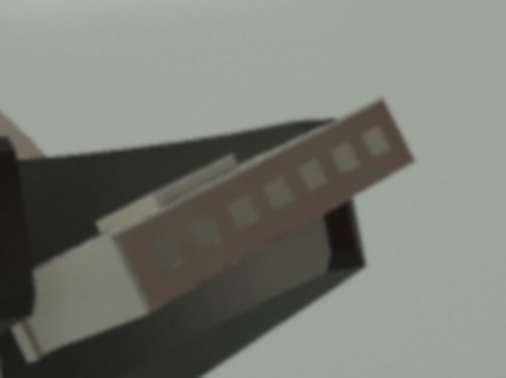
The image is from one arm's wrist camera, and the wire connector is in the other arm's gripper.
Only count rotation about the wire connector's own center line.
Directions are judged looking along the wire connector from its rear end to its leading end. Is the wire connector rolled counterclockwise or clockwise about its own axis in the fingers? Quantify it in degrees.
Clockwise, 18°
